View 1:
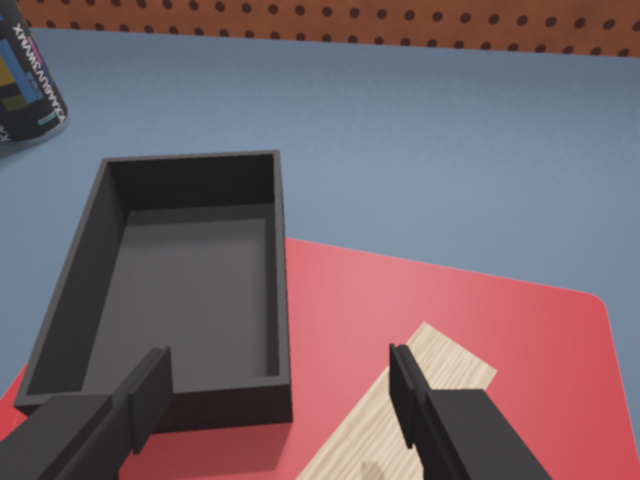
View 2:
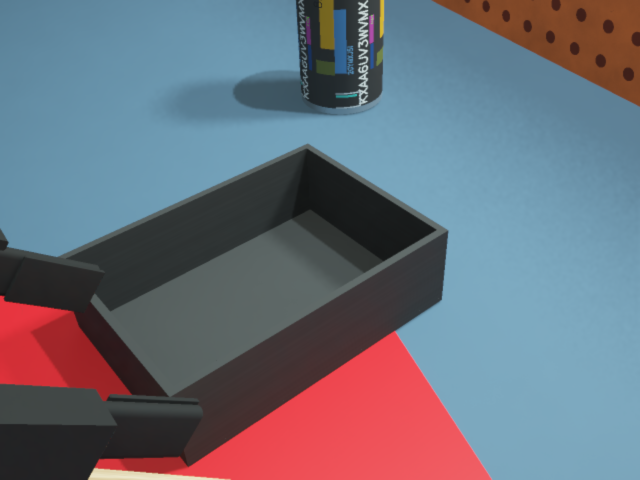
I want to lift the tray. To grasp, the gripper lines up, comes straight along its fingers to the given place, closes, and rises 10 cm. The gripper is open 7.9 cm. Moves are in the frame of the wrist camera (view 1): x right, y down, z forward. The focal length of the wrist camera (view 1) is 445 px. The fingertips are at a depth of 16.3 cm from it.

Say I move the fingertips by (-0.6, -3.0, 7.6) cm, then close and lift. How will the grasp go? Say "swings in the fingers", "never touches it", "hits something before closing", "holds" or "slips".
holds

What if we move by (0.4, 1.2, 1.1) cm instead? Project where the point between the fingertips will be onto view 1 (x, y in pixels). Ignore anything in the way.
(294, 391)

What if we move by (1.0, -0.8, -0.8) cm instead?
(307, 352)

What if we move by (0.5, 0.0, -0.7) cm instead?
(292, 375)

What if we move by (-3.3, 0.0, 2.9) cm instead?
(210, 350)

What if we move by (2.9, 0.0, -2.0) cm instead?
(366, 388)

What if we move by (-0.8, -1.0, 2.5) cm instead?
(266, 328)

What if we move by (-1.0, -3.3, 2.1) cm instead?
(261, 274)
